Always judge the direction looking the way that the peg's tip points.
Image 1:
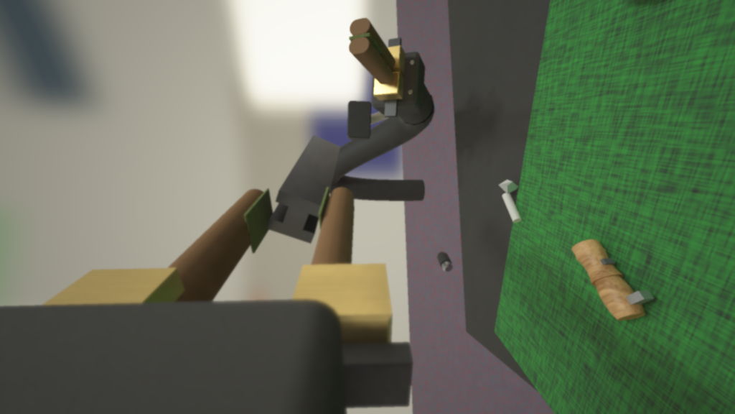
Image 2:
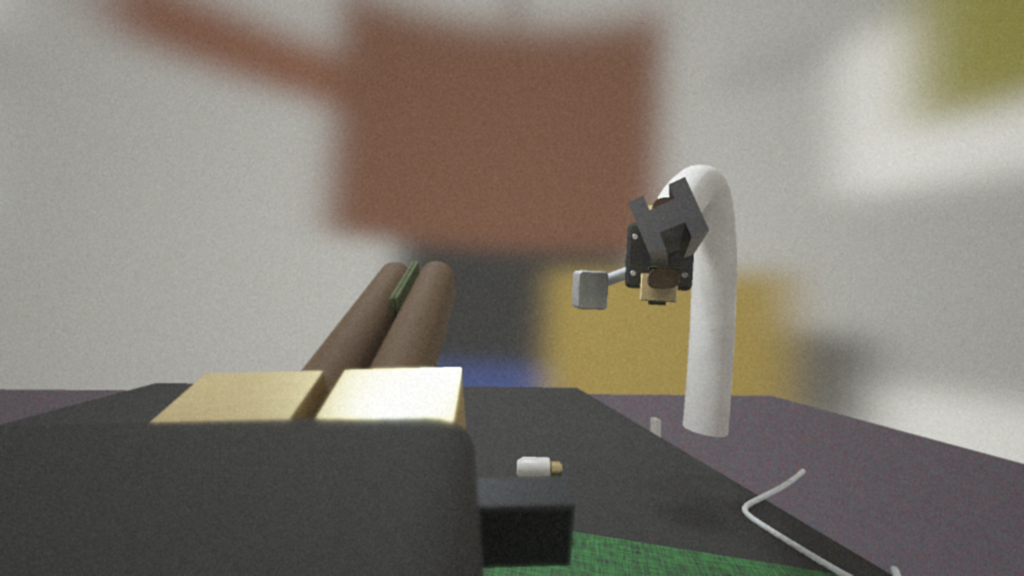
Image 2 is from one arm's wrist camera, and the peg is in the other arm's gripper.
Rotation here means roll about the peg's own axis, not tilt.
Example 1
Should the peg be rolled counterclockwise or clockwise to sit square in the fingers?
Counterclockwise
